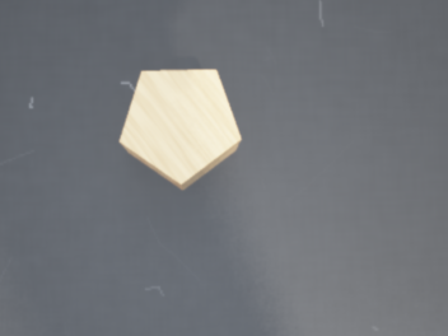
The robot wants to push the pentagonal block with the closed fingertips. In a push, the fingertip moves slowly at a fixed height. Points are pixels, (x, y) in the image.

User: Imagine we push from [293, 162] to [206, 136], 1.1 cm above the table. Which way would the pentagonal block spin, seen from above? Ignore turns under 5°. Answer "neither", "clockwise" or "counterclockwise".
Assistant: neither
